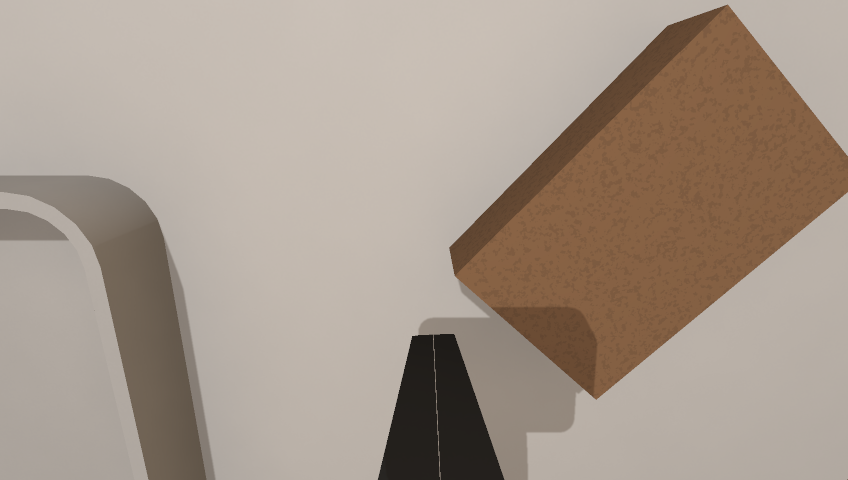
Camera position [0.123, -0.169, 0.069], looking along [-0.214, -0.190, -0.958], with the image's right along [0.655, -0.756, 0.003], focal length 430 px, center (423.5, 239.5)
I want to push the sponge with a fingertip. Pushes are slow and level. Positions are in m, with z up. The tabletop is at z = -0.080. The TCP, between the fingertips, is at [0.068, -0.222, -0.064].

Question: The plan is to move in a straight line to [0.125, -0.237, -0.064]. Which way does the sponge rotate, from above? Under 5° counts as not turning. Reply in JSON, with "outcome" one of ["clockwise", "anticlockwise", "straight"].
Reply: {"outcome": "straight"}
